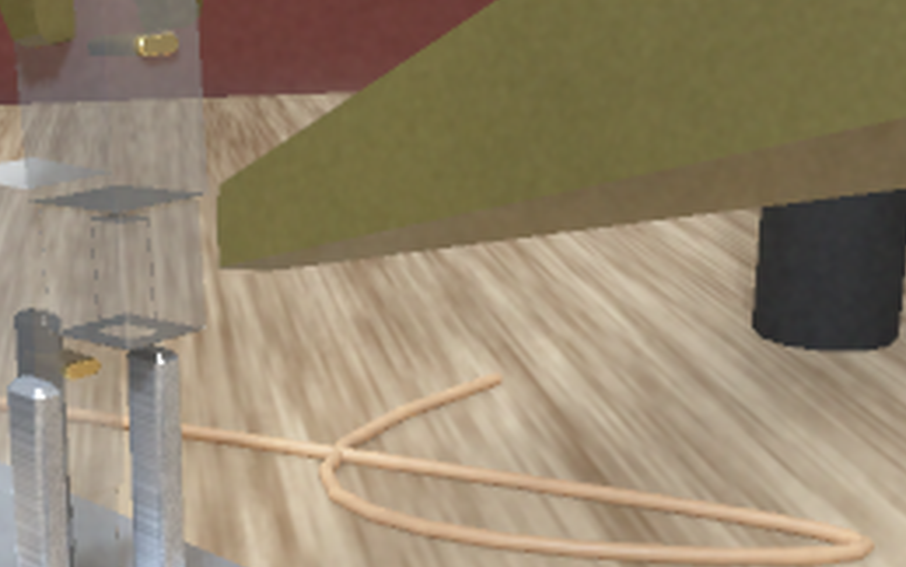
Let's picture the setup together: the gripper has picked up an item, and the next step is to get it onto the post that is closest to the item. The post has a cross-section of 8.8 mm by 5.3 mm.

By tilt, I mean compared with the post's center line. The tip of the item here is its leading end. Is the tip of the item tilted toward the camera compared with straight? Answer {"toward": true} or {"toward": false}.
{"toward": true}
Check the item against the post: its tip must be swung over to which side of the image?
Left
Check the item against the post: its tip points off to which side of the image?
Right
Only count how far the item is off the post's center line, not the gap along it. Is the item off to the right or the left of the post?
It's off to the left.
